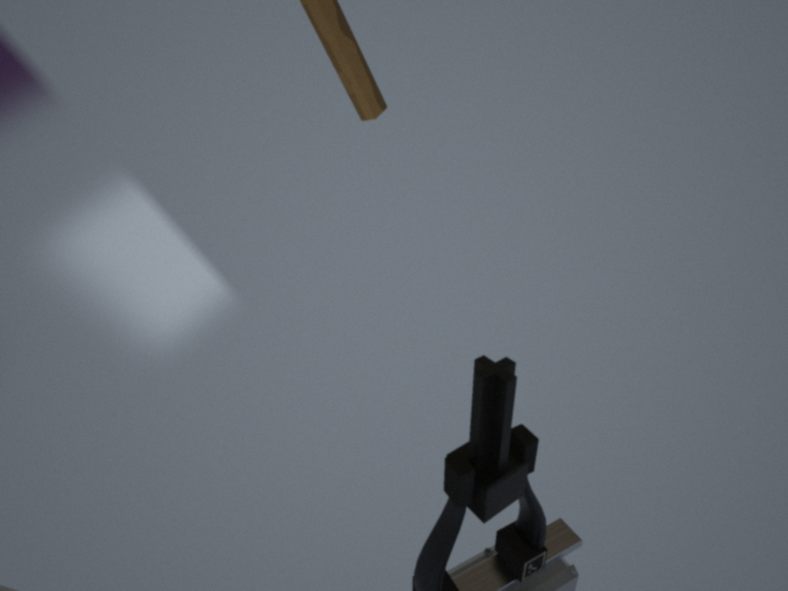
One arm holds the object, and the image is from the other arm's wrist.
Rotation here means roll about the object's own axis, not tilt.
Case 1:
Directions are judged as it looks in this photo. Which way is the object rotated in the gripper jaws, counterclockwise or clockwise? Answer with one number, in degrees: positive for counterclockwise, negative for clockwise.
8
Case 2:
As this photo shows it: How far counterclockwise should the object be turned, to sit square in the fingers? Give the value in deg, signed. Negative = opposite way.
-8
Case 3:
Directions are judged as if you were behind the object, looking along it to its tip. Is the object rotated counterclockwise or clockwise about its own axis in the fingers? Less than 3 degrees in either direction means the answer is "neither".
clockwise
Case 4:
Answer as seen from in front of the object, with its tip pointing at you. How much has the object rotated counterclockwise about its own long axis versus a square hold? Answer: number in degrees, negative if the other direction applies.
8
